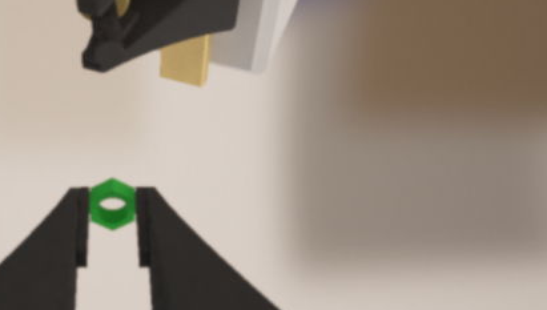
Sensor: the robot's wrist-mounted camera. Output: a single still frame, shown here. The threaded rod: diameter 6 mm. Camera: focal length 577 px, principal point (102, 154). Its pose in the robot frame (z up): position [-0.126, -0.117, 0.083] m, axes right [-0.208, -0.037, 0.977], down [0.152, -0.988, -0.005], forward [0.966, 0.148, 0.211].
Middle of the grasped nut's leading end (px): (112, 196)

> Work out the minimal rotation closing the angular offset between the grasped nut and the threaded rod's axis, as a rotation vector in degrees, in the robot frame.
[-5, 3, 9]

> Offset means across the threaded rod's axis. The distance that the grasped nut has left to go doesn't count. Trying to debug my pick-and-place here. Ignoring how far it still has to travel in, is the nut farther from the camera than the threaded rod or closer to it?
Farther

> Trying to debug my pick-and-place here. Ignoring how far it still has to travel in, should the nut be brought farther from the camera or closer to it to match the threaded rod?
Closer
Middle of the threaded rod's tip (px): (109, 55)

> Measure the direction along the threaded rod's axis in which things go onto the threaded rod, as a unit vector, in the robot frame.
[0.62, 0.77, 0.10]

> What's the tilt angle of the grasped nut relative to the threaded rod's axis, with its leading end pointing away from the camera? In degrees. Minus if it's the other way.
9.9

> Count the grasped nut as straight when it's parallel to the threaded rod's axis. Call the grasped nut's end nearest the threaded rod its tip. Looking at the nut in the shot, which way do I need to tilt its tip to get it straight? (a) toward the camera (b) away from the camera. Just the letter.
a

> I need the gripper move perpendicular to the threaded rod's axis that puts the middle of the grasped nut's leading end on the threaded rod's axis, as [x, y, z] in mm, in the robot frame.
[-24.4, 20.3, -4.9]
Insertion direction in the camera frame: [-0.06, -0.67, 0.74]
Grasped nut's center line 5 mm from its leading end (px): (112, 211)

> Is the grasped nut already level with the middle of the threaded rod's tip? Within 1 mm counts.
No

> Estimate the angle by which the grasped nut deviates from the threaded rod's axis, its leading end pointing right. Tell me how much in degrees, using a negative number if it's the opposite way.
3.1

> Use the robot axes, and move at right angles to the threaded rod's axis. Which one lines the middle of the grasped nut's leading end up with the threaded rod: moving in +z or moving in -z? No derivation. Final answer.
-z
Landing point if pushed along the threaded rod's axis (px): (110, 175)
